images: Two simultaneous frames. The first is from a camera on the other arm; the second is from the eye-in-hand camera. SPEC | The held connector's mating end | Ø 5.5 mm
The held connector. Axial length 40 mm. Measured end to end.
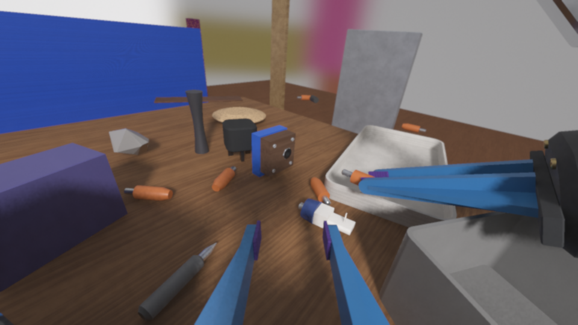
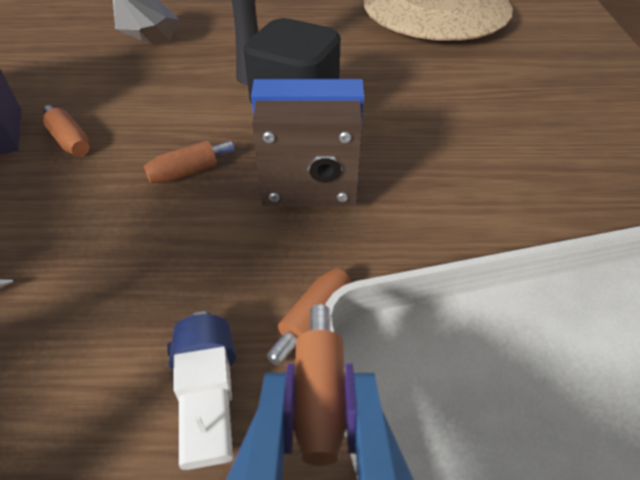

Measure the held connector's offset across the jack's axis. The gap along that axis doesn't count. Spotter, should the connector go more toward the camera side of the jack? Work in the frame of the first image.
No
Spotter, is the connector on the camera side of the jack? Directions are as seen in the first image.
Yes
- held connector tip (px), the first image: [342, 171]
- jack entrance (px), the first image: [287, 153]
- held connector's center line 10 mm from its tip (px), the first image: [352, 175]
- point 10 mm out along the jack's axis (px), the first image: [294, 156]
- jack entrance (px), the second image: [325, 170]
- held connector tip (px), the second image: [320, 307]
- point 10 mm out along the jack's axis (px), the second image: [325, 188]
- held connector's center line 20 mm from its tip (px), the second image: [320, 374]
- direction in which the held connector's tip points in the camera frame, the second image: [0.00, -0.72, 0.69]
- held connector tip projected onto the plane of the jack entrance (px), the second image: [320, 151]
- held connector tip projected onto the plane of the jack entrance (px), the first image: [286, 146]
